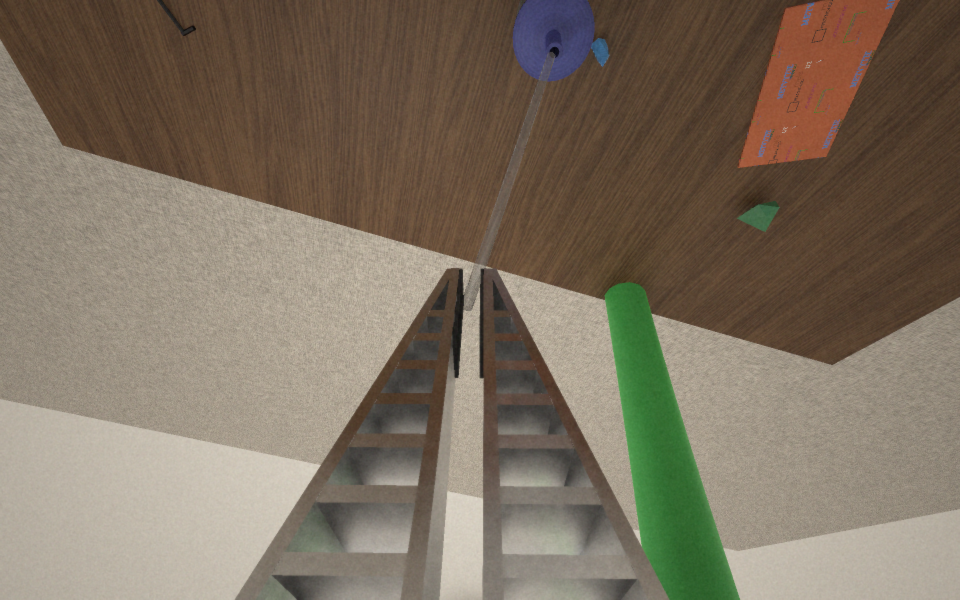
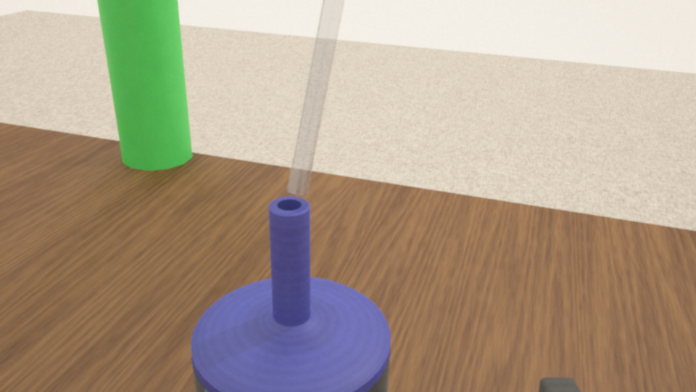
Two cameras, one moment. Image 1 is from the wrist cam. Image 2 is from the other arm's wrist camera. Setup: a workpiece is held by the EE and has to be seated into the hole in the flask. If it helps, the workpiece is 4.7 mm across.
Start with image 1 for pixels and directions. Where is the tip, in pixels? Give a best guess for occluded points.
[551, 56]
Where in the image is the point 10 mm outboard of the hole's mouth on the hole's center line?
[554, 57]
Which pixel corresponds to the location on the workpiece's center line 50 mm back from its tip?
[532, 112]
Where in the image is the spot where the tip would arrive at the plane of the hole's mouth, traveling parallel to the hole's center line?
[551, 55]
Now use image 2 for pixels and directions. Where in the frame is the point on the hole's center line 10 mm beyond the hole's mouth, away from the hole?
[288, 164]
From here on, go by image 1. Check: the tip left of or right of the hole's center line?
left
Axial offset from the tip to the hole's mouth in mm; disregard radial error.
3 mm
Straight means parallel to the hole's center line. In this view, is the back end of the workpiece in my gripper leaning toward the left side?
Yes
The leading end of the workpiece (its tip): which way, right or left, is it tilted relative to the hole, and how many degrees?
Right, 10°
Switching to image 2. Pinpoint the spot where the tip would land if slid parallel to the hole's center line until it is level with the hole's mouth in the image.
[297, 202]
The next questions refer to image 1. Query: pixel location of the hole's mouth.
[554, 52]
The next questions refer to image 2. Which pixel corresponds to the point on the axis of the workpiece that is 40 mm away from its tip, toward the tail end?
[331, 13]
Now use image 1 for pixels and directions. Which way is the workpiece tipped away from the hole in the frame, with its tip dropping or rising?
rising
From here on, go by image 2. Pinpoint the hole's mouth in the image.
[289, 204]
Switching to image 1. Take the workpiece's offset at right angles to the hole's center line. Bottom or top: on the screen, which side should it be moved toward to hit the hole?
top
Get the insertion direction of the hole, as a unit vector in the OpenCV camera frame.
[0.11, -0.73, 0.68]
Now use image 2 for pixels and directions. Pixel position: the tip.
[296, 192]
